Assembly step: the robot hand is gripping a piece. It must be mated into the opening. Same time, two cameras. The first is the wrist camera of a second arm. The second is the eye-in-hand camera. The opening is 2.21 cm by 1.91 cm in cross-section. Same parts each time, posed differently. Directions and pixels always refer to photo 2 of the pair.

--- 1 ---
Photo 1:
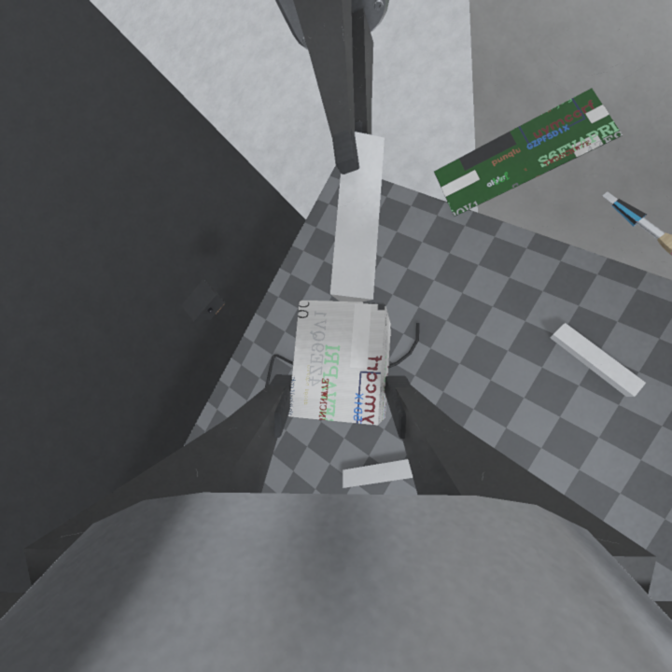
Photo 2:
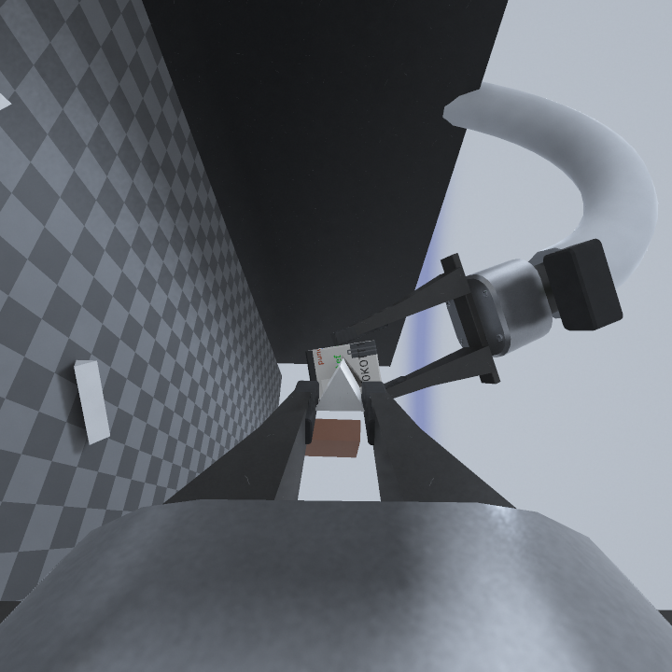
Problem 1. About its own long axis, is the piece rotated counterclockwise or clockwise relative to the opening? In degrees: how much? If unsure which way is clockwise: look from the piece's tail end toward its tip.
clockwise, 10 degrees
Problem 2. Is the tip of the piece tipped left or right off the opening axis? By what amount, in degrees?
right, 1 degree
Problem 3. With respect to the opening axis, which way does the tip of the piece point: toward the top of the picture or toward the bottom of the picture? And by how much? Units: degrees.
0 degrees
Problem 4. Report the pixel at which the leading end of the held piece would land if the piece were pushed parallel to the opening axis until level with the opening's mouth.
(342, 375)

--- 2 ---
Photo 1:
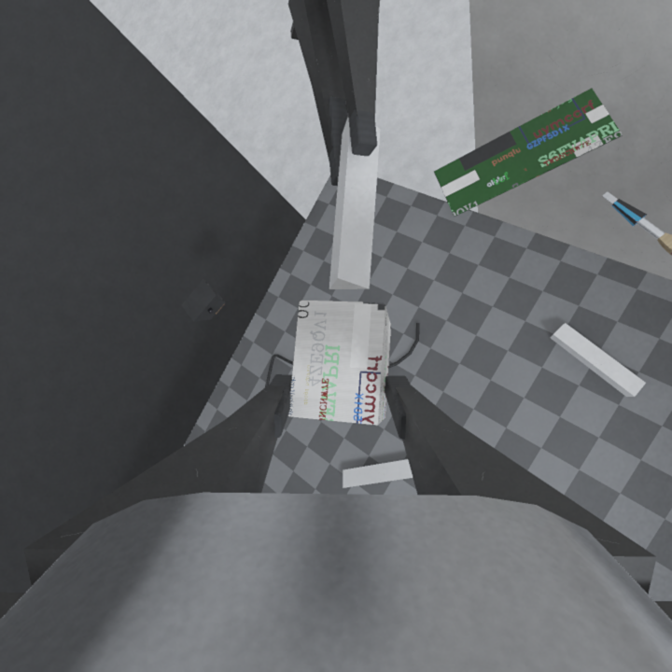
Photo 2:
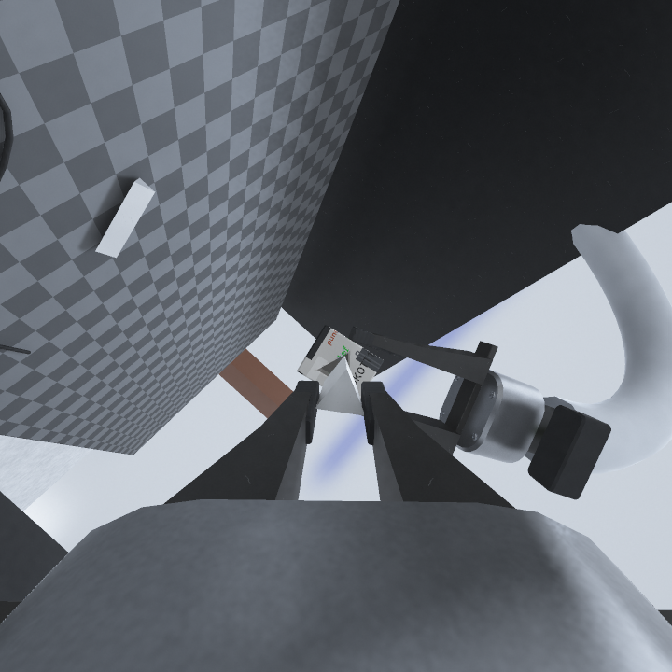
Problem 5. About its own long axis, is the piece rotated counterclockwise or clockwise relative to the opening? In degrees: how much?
counterclockwise, 23 degrees
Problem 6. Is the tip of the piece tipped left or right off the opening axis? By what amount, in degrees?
0 degrees
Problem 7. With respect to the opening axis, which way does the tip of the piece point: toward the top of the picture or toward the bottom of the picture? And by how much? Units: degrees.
0 degrees
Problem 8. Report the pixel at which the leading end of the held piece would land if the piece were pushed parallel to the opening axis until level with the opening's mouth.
(341, 372)

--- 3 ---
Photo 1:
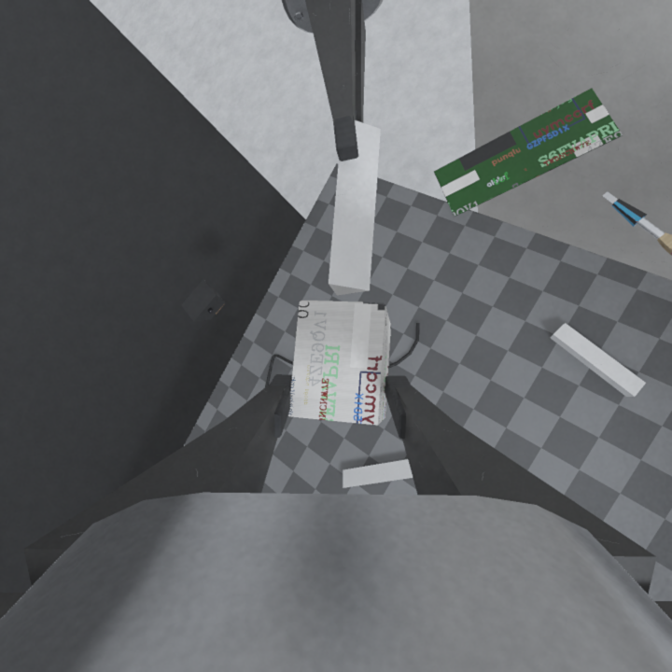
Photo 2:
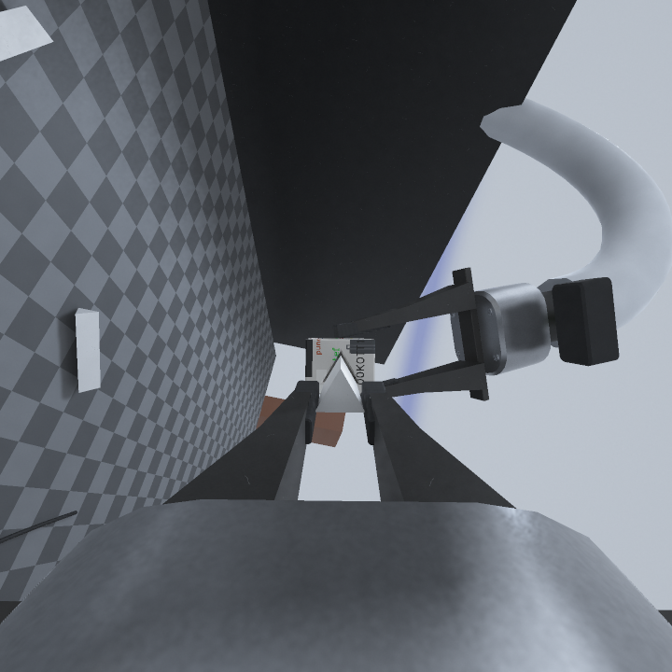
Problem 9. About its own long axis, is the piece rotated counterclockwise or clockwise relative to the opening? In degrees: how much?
0 degrees
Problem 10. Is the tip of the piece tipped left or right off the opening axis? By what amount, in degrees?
0 degrees
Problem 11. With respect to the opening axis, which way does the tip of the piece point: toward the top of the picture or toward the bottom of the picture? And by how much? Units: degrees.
0 degrees
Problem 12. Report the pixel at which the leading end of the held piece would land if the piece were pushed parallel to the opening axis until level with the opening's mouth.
(340, 372)
